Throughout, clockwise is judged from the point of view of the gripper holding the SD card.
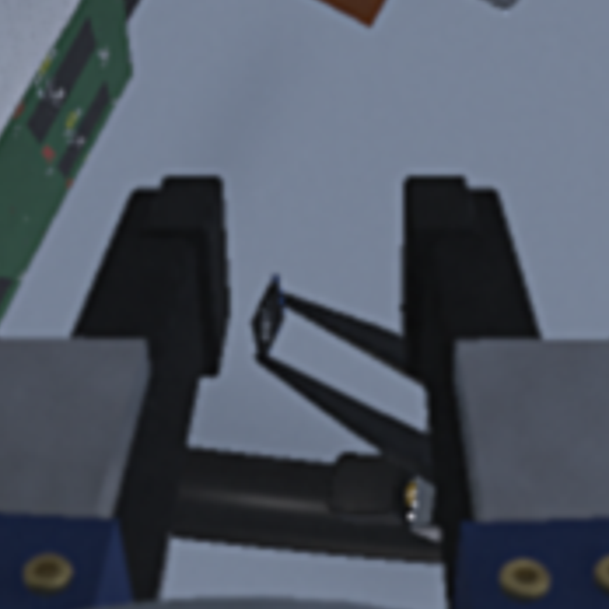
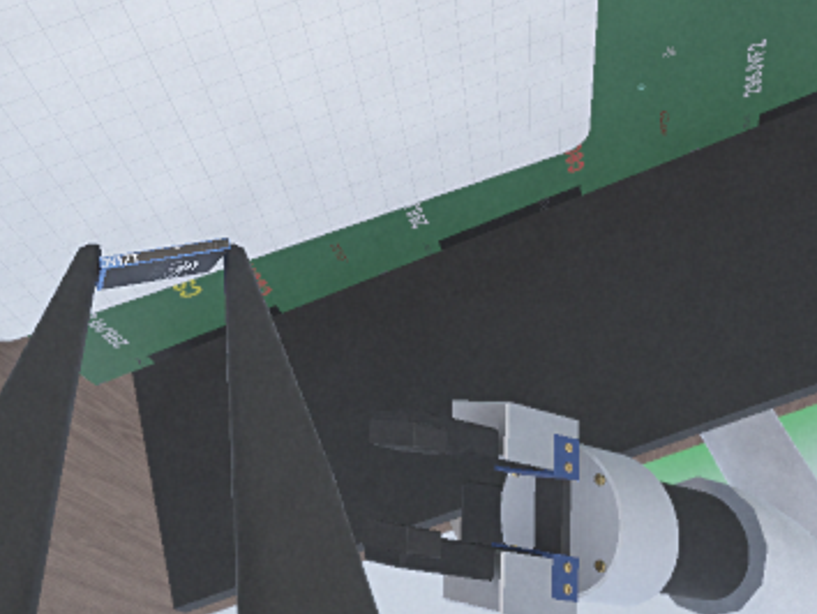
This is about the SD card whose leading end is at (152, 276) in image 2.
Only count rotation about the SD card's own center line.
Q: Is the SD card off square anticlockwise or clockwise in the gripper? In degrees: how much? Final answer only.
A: 10.2° anticlockwise

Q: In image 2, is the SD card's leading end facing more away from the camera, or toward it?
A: Away
